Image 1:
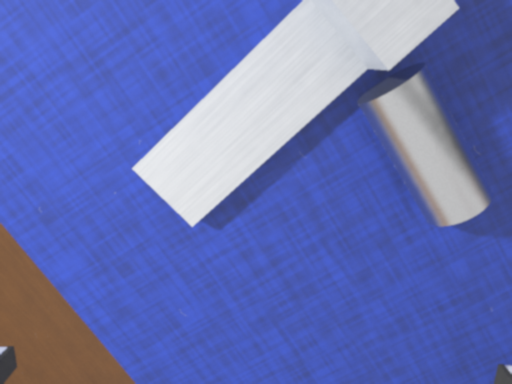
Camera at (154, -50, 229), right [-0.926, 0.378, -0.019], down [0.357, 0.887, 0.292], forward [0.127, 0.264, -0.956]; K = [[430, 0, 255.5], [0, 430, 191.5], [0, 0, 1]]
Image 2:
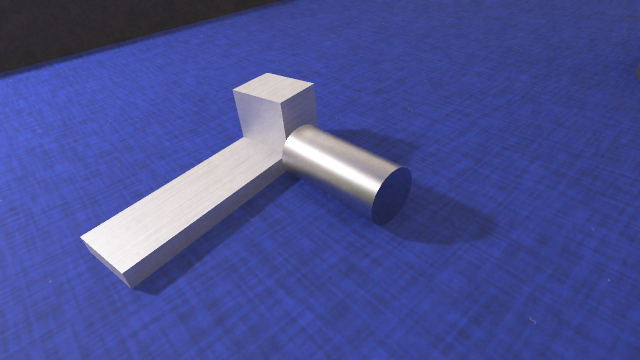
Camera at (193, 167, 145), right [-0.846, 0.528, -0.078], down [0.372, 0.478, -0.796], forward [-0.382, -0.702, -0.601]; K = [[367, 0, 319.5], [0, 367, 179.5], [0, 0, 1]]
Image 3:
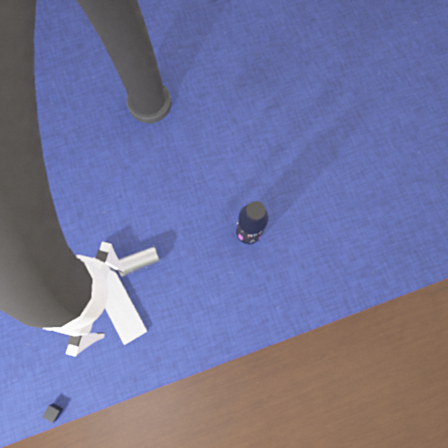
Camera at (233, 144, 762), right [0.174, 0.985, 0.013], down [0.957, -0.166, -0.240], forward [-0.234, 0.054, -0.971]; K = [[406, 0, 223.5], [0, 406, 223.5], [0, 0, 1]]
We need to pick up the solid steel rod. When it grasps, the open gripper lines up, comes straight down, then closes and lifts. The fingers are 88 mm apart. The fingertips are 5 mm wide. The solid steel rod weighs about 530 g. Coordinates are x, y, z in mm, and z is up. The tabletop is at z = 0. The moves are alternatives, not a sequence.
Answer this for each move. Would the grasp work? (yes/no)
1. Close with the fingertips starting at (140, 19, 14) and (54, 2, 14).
yes
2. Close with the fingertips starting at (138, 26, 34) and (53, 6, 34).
no
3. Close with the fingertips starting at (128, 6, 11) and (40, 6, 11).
yes
